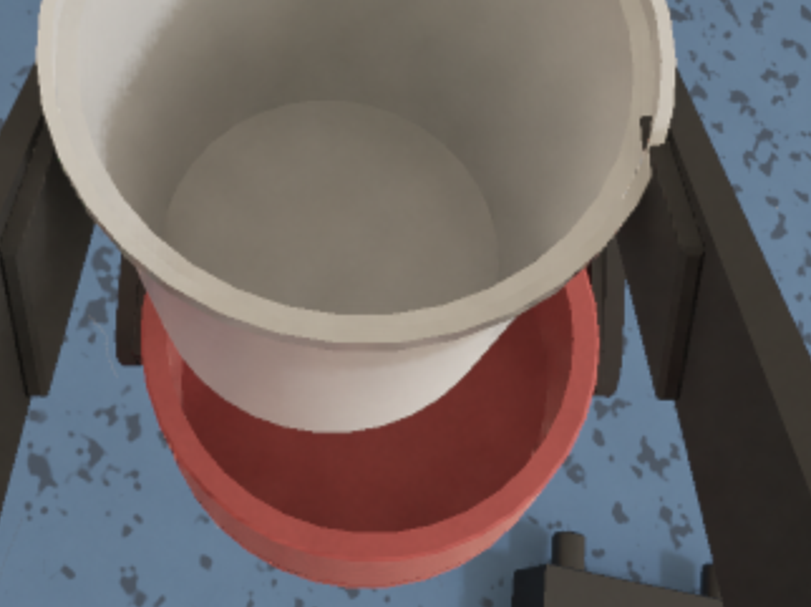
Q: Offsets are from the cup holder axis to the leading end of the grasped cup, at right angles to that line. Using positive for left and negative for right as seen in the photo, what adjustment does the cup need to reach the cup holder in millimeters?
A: -4.8 mm
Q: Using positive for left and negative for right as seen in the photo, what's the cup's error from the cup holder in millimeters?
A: +4.8 mm
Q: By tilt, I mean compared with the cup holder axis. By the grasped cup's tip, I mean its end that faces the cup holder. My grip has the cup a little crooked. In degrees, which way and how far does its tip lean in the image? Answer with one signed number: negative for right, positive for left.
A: 2°
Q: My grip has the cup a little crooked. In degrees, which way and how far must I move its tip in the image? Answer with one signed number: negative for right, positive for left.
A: -2°
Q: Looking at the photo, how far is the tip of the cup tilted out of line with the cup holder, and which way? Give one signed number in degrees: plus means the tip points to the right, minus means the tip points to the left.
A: -2°
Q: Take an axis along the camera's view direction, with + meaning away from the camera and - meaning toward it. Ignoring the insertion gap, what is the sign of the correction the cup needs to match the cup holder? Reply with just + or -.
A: -
